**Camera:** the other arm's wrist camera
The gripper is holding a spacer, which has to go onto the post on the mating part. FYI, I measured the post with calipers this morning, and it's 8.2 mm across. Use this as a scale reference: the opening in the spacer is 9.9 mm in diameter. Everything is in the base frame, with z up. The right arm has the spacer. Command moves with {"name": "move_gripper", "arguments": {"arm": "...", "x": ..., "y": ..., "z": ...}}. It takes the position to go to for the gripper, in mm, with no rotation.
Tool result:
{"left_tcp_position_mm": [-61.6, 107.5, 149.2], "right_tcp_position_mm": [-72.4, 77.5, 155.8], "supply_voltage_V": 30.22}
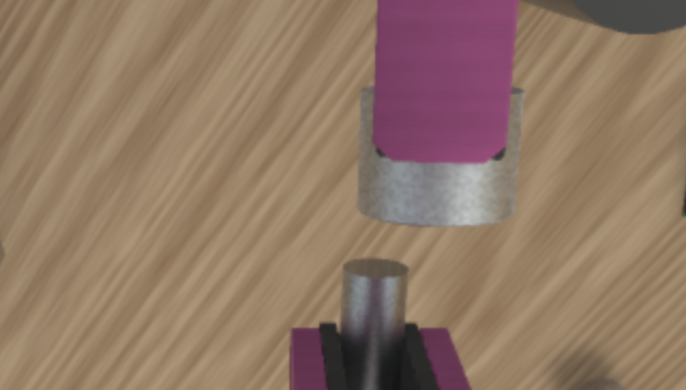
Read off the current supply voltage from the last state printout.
30.22 V
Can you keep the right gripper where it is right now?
{"name": "move_gripper", "arguments": {"arm": "right", "x": -72.4, "y": 77.5, "z": 155.8}}
